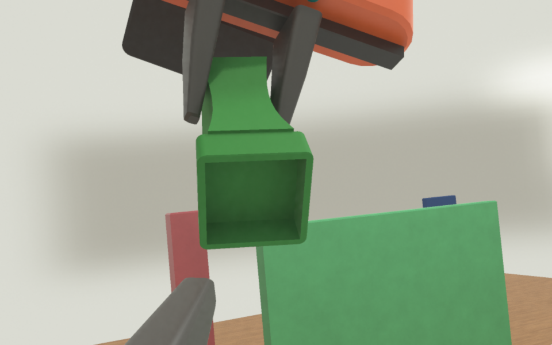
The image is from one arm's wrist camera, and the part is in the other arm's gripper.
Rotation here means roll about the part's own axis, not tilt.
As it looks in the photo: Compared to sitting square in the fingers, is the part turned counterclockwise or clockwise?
counterclockwise
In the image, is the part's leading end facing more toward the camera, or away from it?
toward
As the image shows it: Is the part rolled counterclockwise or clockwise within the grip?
counterclockwise
